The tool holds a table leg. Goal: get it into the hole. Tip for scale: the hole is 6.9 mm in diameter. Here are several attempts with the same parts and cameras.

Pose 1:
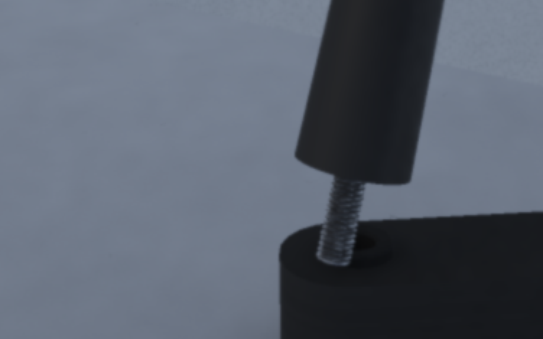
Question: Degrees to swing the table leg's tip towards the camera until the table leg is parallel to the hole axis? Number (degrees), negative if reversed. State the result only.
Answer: -10

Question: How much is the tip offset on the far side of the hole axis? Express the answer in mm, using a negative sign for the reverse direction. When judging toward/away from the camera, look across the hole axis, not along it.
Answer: -9.3

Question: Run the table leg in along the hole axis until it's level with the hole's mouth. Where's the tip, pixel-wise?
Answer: (333, 264)

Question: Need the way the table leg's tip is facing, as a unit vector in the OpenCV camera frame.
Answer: [-0.20, 0.98, 0.08]

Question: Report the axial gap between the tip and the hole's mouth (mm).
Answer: 0.9 mm

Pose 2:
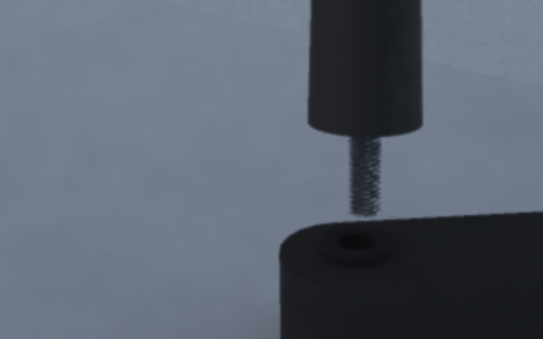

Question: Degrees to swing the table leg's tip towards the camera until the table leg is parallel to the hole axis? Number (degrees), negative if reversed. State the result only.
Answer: -6

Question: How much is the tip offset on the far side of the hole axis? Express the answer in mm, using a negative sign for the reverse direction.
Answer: -0.6

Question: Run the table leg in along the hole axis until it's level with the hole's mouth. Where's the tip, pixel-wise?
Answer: (363, 241)

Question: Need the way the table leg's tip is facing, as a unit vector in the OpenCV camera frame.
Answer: [0.00, 0.99, 0.15]

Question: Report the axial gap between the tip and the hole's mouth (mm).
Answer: 5.7 mm

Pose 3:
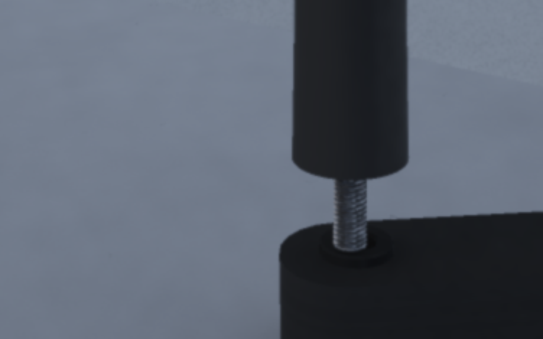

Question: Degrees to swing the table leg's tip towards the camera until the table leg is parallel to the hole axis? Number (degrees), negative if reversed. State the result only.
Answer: 0

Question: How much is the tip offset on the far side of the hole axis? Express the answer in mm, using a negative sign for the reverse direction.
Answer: -3.1

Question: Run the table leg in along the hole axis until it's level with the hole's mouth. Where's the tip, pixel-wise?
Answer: (350, 247)

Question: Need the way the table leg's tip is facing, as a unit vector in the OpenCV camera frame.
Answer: [0.02, 0.97, 0.25]

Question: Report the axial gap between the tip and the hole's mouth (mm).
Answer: 0.7 mm

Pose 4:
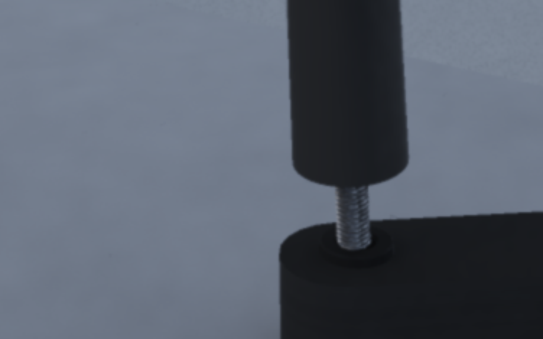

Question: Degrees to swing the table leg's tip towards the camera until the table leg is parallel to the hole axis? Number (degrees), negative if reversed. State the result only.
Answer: 5

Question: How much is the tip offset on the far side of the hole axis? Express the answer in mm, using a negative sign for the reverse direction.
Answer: -1.6

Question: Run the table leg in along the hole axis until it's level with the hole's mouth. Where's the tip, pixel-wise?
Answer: (354, 243)

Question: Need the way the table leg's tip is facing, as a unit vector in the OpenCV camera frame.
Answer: [0.07, 0.94, 0.33]

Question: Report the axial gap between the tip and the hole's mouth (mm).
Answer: 0.4 mm

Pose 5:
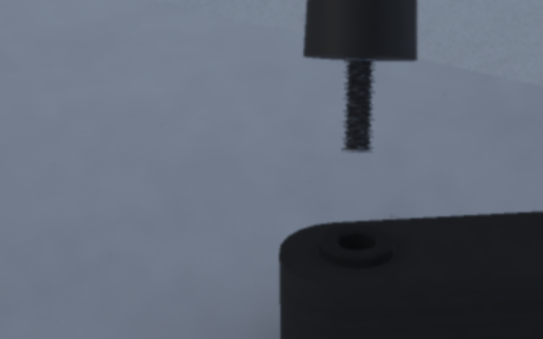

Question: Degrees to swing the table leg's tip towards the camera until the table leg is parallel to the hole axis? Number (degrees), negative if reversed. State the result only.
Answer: -20

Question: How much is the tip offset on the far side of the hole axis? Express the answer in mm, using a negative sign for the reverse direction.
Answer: 0.0

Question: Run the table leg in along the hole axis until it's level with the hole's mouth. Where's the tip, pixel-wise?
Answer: (357, 239)

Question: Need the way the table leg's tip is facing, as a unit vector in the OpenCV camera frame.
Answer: [-0.04, 1.00, -0.09]

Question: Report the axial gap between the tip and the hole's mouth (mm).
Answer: 16.8 mm

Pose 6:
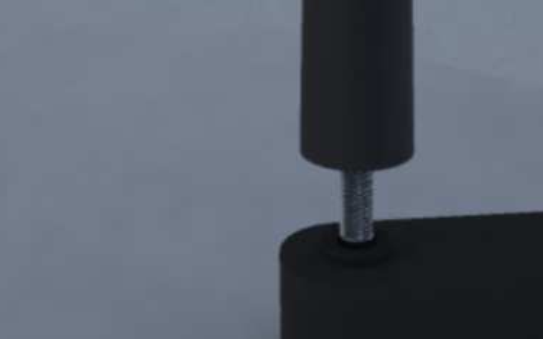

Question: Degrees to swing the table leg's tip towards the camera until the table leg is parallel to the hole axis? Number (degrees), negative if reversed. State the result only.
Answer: 0

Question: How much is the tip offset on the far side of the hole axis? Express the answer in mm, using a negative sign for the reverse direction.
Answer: 0.0

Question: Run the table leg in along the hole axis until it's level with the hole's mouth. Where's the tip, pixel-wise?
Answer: (356, 239)

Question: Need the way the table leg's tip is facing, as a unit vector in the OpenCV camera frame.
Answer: [0.02, 0.97, 0.25]

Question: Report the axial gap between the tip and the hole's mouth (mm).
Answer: 0.9 mm

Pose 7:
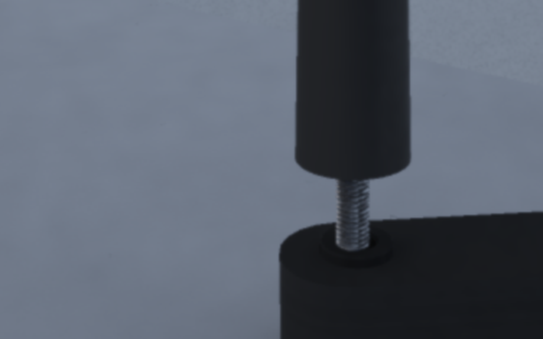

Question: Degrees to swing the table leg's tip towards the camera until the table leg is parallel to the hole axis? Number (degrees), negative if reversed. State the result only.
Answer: 0

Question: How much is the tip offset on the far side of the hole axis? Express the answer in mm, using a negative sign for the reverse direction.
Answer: -1.8

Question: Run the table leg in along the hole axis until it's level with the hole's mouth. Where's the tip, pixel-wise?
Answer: (352, 244)

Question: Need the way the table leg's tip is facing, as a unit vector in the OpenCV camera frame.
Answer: [0.02, 0.97, 0.25]

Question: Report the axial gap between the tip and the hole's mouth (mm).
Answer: 0.2 mm

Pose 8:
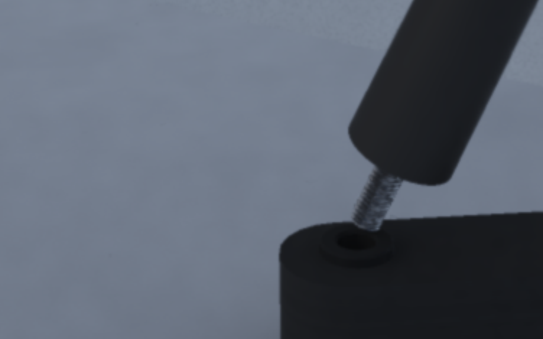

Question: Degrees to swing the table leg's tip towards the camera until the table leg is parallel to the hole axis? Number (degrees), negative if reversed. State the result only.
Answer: 8

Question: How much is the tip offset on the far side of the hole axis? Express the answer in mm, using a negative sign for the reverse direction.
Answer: 4.9

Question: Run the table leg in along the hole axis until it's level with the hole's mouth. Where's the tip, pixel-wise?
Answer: (364, 227)

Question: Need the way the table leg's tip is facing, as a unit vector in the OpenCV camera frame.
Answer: [-0.35, 0.85, 0.39]

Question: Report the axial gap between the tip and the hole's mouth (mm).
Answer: 1.3 mm
